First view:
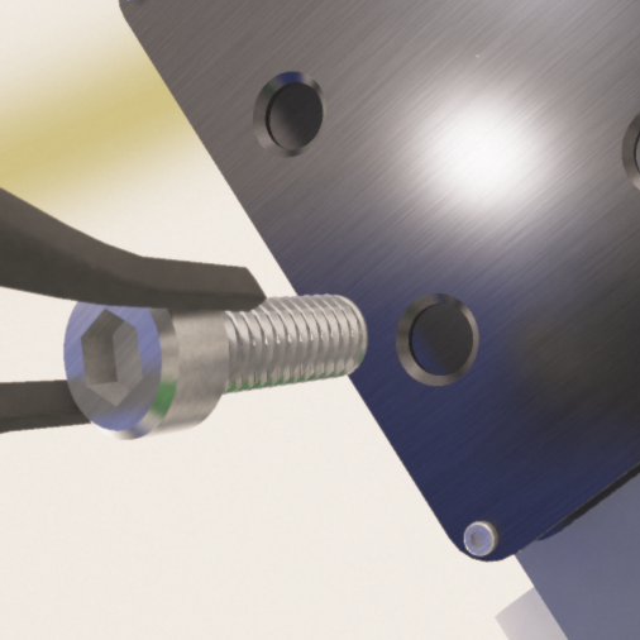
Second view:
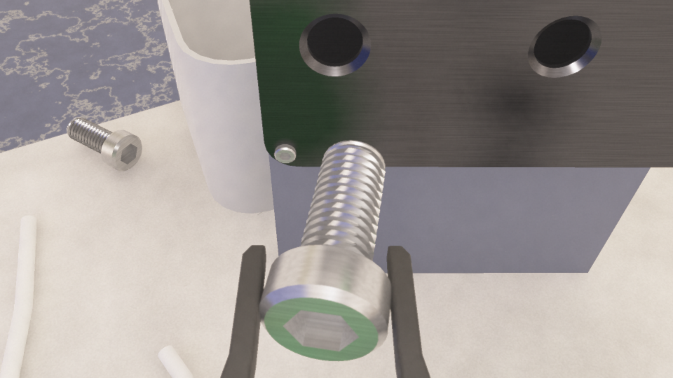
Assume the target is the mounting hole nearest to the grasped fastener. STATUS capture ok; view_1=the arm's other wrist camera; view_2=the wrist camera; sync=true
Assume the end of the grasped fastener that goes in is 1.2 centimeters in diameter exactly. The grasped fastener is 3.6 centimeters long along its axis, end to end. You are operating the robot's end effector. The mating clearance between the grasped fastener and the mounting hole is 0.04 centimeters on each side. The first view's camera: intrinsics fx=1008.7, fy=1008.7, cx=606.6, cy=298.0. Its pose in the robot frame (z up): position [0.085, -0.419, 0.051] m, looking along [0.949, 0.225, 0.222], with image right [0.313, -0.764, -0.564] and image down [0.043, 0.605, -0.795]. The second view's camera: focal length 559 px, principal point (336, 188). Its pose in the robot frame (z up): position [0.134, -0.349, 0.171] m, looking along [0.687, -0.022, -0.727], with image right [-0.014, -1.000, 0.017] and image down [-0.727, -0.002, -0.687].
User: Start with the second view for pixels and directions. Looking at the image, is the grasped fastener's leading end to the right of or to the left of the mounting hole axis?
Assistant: Right
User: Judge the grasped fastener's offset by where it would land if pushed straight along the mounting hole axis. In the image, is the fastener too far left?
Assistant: No
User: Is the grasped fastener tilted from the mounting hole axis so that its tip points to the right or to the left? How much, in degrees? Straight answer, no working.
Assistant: Right, 10°
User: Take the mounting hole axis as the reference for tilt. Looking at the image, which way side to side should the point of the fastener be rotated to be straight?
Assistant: Left
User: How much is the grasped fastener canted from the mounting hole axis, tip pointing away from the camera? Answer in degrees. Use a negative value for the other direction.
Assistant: 3
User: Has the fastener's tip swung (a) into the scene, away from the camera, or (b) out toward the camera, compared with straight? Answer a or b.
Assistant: a
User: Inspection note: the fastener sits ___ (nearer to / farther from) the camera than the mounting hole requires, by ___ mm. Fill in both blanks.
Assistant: Farther from, 2.0 mm
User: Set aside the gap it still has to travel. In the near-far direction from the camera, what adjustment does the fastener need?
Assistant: Move it nearer the camera.
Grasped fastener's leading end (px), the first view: (337, 335)
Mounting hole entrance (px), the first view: (436, 339)
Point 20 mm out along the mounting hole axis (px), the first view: (376, 338)
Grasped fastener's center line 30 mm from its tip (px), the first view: (154, 353)
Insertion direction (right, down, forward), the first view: [0.31, 0.04, 0.95]
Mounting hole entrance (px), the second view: (335, 46)
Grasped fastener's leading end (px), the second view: (354, 163)
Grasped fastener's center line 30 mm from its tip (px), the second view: (327, 298)
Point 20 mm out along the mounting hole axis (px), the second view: (336, 100)
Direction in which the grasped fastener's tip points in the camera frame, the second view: [0.15, -0.69, 0.70]
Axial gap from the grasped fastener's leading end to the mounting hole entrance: 36.3 mm
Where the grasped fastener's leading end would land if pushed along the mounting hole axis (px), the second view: (348, 53)
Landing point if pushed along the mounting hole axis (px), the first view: (455, 337)
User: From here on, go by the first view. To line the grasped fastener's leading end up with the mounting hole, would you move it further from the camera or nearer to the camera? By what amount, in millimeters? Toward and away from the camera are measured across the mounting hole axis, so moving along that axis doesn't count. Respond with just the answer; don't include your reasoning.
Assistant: Further, 3.6 mm
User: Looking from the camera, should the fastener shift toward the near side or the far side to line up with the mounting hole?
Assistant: Far side
